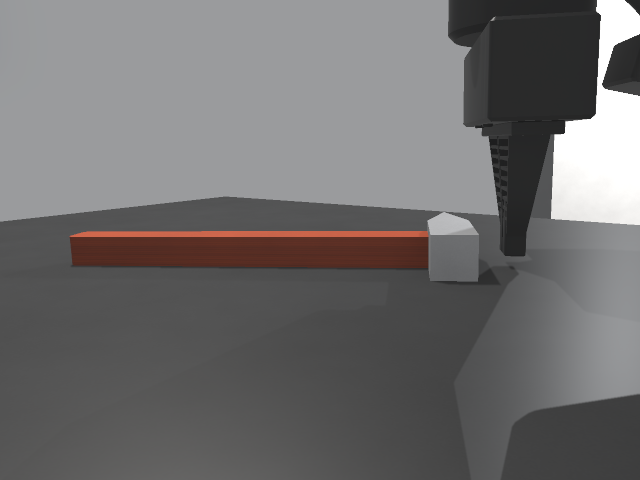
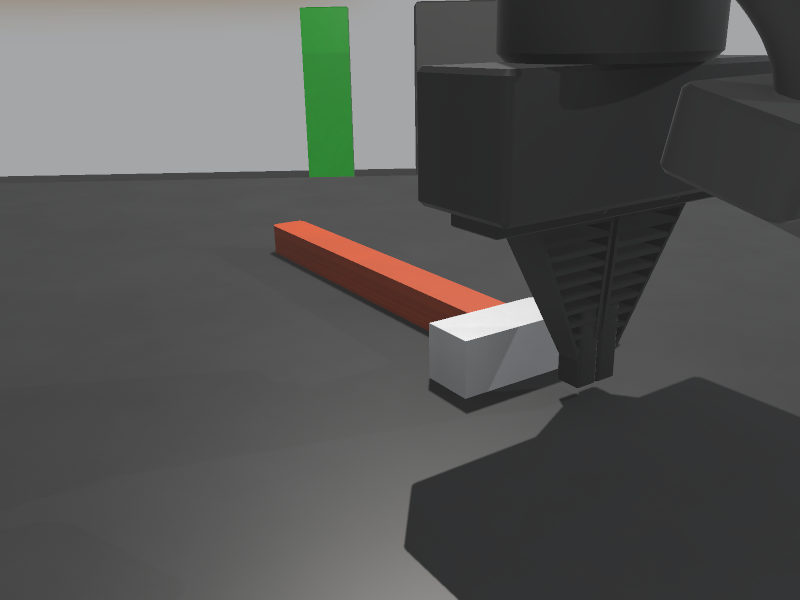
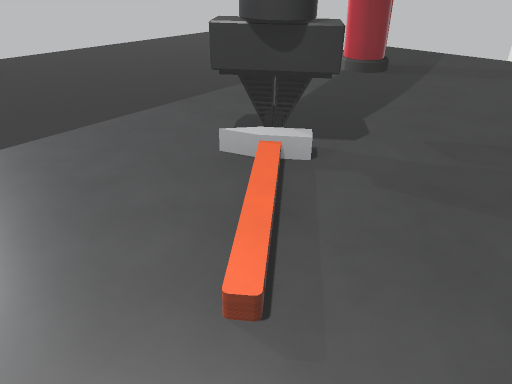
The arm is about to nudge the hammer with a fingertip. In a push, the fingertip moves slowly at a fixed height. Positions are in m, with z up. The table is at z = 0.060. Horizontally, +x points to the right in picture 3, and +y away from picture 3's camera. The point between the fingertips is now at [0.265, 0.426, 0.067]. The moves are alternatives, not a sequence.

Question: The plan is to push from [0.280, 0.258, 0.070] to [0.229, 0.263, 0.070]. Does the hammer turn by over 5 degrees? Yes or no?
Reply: Yes

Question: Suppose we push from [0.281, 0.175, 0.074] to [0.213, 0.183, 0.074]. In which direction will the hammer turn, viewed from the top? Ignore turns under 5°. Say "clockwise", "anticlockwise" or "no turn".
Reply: clockwise

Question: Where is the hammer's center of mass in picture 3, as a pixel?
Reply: [272, 149]
